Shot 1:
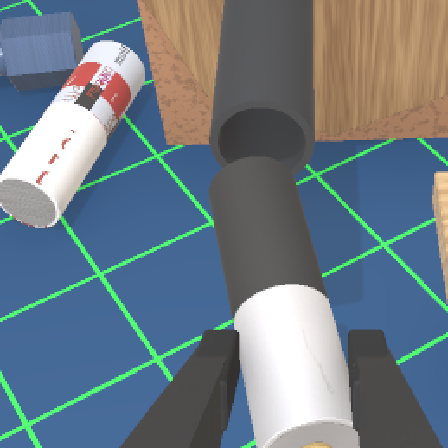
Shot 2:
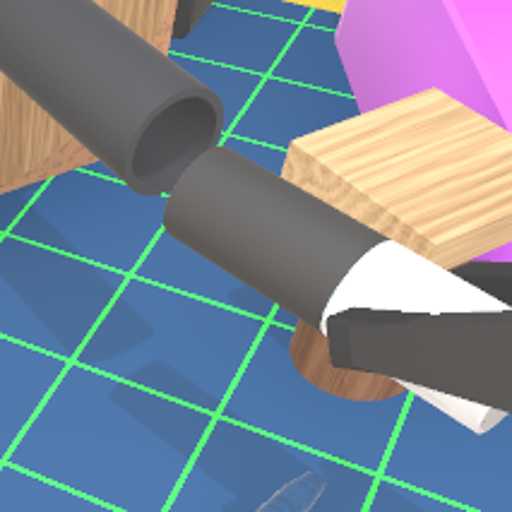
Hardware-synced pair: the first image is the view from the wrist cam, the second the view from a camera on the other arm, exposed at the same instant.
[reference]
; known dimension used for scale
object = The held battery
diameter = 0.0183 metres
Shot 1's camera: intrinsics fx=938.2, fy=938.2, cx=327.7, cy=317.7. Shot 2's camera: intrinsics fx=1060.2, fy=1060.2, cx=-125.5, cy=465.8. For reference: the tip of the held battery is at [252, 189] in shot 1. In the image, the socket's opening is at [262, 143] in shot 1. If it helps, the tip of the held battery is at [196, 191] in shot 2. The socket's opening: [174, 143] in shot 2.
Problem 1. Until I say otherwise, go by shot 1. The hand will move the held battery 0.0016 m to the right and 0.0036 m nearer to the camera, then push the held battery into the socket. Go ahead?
Not yet. Swing the held battery's rear end 11 degrees to the left, pivoting on its tip. Then make that move, and slide it straight in.

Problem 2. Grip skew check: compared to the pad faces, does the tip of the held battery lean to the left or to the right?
Left

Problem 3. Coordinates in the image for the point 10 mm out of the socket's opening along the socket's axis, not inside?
[260, 175]

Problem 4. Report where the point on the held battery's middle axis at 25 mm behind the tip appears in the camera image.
[272, 276]

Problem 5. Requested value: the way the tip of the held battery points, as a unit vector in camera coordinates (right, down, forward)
[-0.21, -0.76, 0.62]

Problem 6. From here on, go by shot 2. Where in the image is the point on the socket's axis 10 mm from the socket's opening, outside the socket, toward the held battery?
[207, 170]

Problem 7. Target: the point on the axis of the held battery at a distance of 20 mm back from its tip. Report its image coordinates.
[283, 243]

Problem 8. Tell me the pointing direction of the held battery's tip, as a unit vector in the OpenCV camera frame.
[-0.61, -0.60, 0.52]

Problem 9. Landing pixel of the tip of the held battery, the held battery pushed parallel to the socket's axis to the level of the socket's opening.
[162, 162]

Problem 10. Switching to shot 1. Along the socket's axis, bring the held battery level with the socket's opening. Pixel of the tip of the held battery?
[254, 155]
